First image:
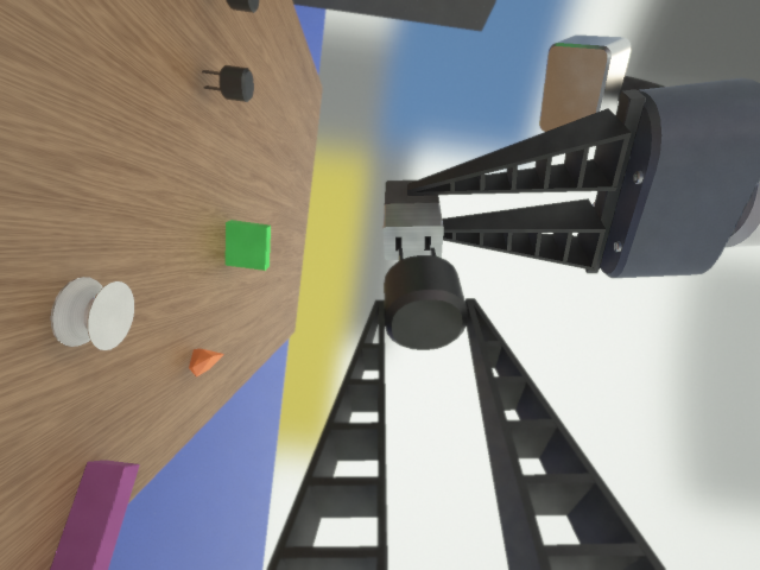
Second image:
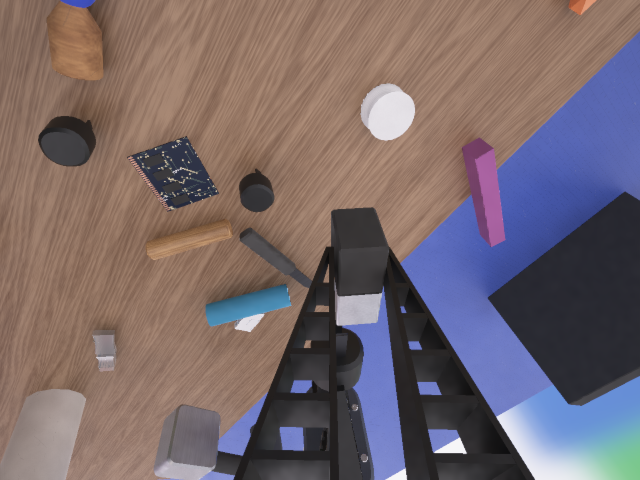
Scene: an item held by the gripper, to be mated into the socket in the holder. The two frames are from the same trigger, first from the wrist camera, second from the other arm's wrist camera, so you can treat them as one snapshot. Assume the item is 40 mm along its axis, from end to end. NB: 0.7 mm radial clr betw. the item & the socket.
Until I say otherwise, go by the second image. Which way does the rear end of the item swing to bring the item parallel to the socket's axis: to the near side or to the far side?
far side

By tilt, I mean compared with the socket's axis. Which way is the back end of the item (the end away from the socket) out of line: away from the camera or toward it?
Toward it

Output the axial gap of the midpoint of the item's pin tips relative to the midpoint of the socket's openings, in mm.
15.3 mm

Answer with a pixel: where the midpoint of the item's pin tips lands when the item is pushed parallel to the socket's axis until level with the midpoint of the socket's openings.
(339,302)

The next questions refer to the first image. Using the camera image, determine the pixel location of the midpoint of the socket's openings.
(413,243)

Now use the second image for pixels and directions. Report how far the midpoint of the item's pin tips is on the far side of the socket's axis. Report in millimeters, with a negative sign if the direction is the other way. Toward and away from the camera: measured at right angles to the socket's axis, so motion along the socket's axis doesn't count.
-1.9

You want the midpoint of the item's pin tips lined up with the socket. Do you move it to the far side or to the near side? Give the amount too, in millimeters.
far side, 1.9 mm

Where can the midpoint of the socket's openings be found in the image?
(352,300)

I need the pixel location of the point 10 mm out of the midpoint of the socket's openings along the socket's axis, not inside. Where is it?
(351,314)

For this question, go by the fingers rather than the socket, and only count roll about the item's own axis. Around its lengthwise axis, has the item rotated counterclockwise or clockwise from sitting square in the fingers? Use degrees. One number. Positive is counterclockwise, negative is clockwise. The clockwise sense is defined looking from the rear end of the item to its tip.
0

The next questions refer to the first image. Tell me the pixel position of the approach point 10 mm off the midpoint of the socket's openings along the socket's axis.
(413,257)

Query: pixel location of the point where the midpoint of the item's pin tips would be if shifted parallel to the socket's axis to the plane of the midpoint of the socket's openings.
(415,232)

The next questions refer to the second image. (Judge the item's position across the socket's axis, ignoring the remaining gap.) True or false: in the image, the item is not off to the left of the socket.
False

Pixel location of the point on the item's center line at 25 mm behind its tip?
(336,353)

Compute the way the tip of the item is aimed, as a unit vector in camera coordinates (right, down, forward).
[0.02, -0.80, -0.61]

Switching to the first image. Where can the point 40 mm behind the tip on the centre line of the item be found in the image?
(426,325)

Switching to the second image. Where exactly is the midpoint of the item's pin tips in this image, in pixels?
(338,323)

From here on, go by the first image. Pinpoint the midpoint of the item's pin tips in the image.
(416,253)

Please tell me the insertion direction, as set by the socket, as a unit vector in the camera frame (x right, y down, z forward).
[0.04, -0.67, 0.74]

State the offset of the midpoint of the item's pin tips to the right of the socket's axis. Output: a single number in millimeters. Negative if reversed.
1.1

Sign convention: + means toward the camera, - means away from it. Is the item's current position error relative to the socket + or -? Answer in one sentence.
The error is +.

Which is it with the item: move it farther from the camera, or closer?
Move it farther from the camera, 6.1 mm.
